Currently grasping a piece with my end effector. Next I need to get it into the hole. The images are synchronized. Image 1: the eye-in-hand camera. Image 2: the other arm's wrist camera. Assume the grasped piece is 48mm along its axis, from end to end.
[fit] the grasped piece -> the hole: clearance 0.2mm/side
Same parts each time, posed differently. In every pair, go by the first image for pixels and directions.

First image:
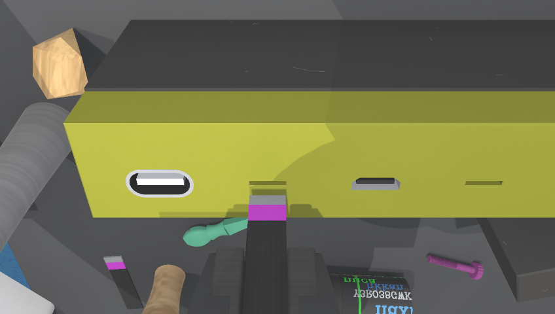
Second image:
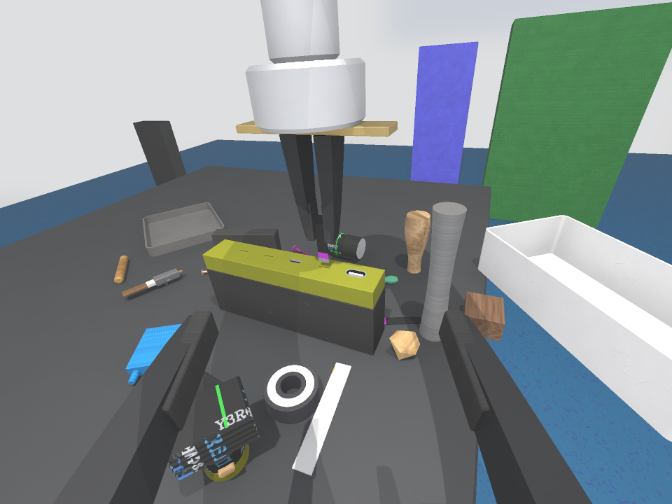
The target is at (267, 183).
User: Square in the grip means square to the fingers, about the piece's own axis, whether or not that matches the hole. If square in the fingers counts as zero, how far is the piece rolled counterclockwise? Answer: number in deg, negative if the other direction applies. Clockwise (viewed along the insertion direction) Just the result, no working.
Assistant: 0
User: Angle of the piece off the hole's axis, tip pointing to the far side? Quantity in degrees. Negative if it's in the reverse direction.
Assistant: 0
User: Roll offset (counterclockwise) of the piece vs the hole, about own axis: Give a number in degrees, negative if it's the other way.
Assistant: 0
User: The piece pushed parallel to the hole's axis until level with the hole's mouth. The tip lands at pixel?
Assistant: (267, 183)

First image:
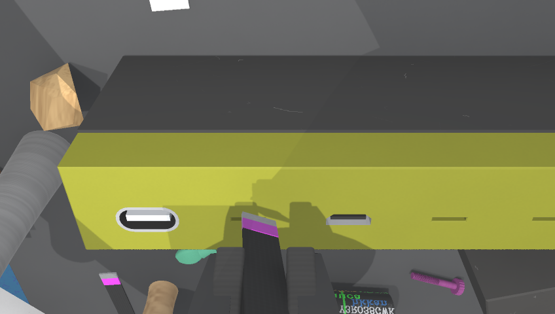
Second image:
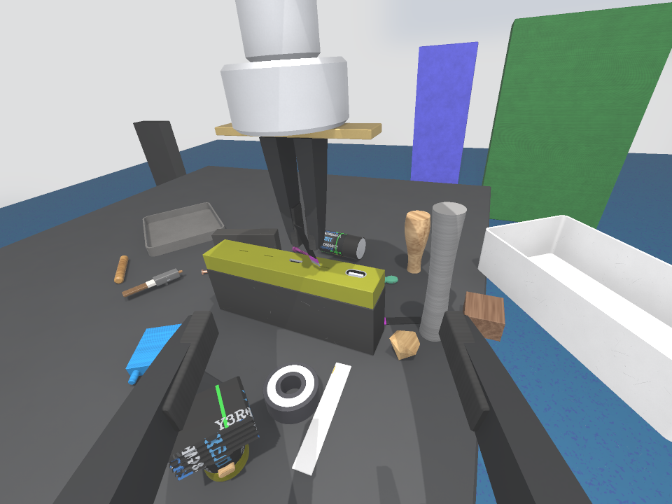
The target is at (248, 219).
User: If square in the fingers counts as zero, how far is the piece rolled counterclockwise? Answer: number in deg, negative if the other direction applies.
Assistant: -19
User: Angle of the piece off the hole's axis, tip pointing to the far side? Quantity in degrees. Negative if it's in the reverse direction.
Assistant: +19
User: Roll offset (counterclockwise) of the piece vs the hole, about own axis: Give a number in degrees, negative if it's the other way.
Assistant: -20
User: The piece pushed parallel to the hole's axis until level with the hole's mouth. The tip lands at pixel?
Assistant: (259, 199)

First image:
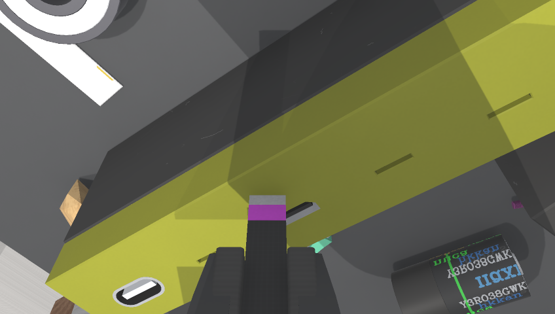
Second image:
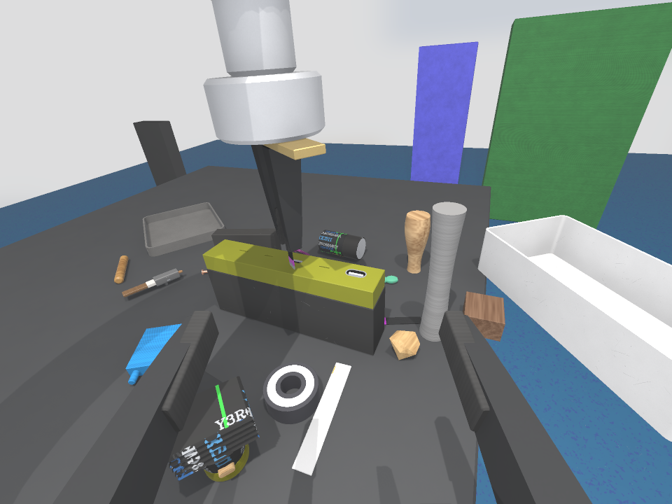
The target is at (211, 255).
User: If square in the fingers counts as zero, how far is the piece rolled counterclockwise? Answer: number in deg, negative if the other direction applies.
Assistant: 0
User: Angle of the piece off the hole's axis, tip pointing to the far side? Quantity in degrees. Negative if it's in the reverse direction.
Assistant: 0
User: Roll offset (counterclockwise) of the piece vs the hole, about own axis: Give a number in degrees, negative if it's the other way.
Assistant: -35
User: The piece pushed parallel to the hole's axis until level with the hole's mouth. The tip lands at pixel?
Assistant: (267, 196)

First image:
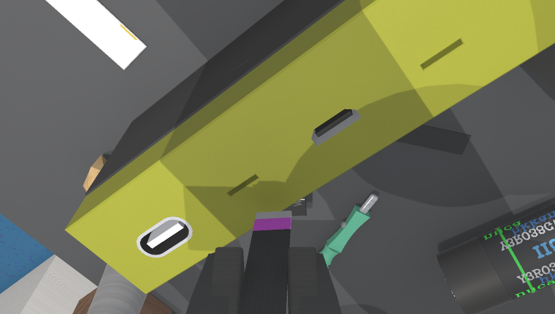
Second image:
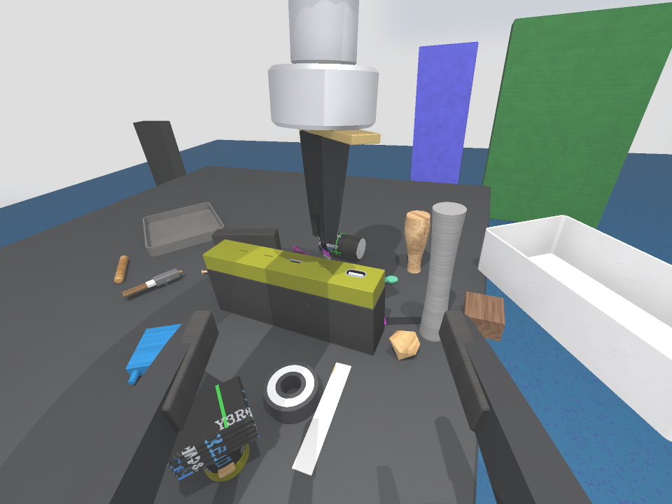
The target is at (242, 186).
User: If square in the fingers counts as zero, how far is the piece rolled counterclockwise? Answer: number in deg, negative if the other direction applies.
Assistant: +5
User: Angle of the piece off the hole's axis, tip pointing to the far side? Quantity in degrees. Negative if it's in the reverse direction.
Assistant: +8
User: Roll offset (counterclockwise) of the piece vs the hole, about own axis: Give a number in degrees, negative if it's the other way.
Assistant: -32
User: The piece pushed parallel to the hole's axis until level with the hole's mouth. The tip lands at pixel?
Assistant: (274, 208)

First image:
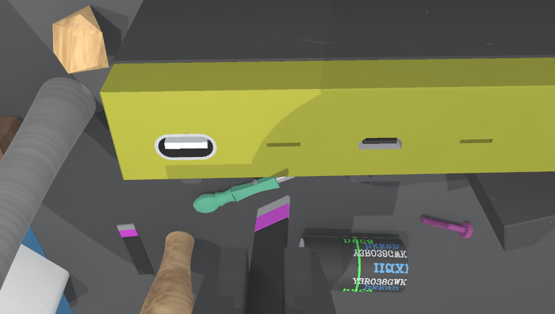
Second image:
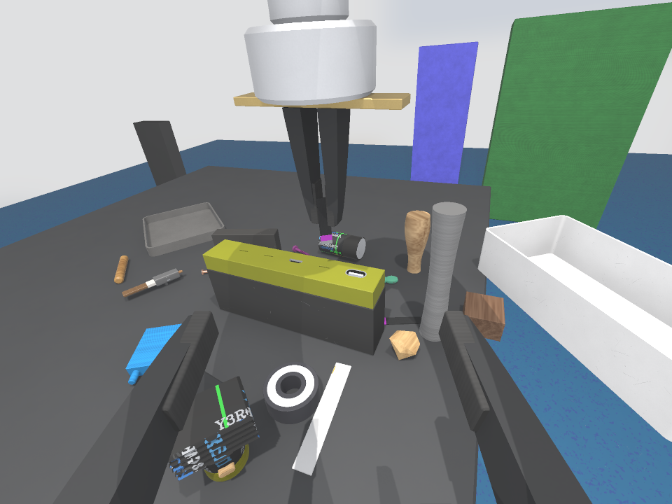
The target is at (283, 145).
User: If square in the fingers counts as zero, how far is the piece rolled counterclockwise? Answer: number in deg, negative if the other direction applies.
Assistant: +31
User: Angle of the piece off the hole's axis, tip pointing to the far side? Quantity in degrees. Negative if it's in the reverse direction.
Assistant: +9
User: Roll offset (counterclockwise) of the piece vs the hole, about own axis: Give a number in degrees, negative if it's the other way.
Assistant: +31
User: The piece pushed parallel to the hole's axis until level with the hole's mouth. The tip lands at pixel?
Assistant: (271, 149)

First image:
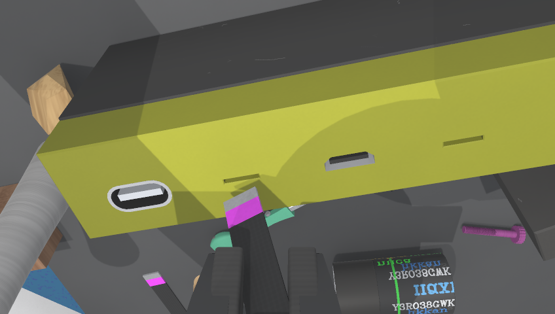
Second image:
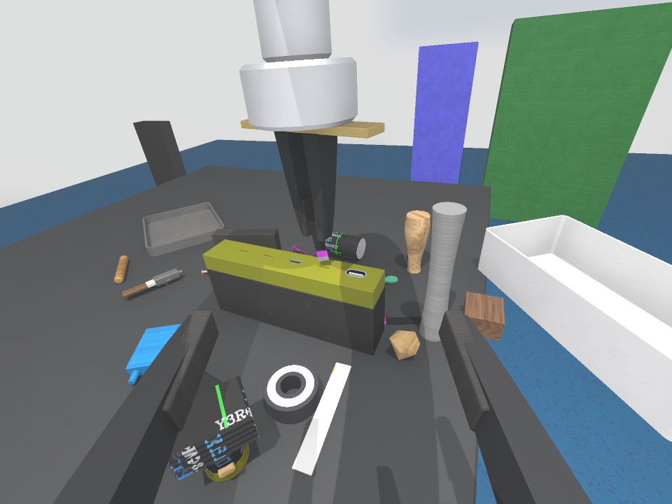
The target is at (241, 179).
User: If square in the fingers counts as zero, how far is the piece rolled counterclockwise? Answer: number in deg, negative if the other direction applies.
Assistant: +24
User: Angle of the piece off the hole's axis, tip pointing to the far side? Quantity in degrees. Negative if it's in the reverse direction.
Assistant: -1
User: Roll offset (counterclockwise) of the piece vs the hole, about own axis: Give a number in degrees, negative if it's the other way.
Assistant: +13
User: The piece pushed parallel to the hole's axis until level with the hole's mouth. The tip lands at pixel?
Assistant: (241, 179)
